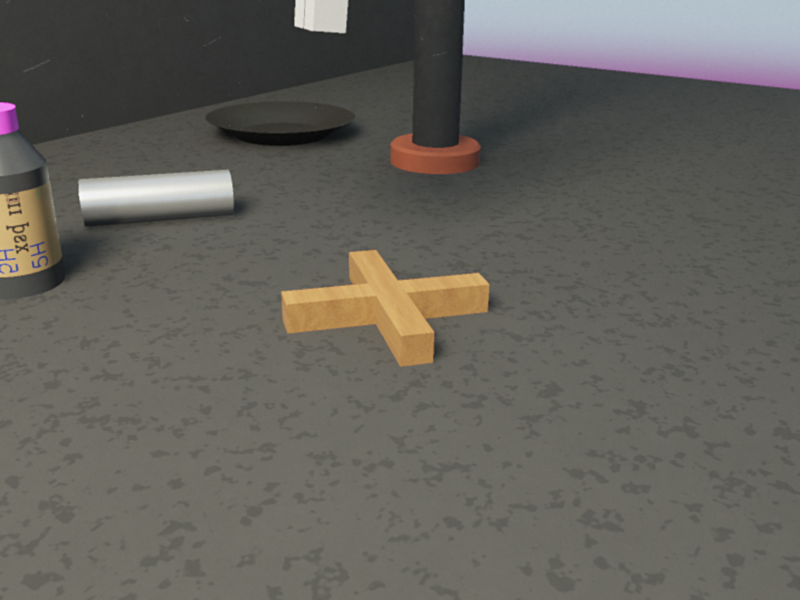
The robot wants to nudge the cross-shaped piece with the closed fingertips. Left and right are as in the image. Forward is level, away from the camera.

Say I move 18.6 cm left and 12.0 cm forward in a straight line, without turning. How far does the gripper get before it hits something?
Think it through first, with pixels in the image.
Path of the gripper's tip: (319, 29) to (78, 5)
Height above the table: 15.8 cm to 15.8 cm
Nothing is in the way.
Answer: All the way
